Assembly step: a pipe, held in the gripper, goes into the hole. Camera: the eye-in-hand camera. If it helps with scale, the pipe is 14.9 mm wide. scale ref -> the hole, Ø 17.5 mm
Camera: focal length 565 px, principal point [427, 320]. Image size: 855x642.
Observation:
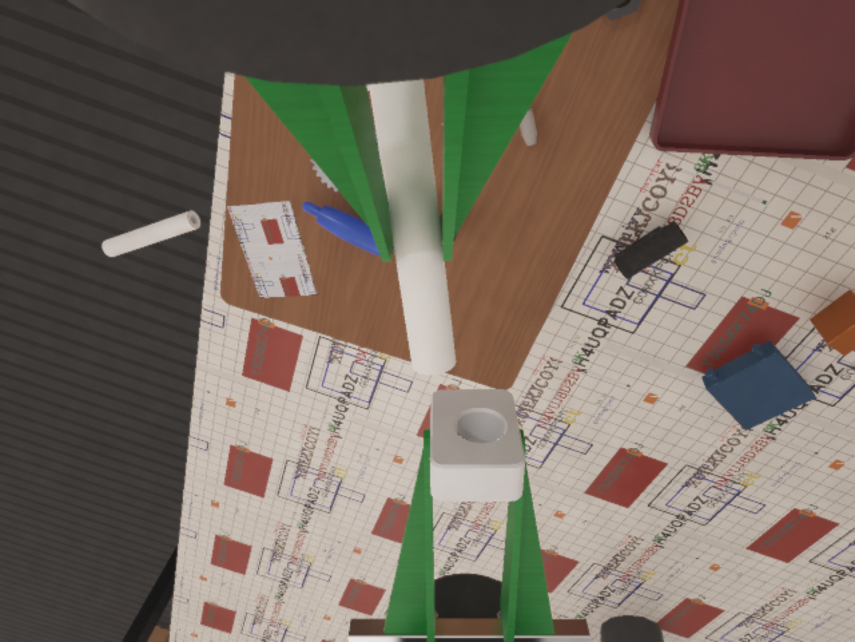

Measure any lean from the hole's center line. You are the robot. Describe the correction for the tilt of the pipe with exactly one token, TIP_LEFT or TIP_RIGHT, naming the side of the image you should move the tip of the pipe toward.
TIP_LEFT
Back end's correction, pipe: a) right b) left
a
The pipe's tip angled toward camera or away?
toward
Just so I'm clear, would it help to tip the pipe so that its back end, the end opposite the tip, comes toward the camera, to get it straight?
Yes
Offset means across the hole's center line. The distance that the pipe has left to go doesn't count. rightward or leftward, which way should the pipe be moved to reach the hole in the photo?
rightward
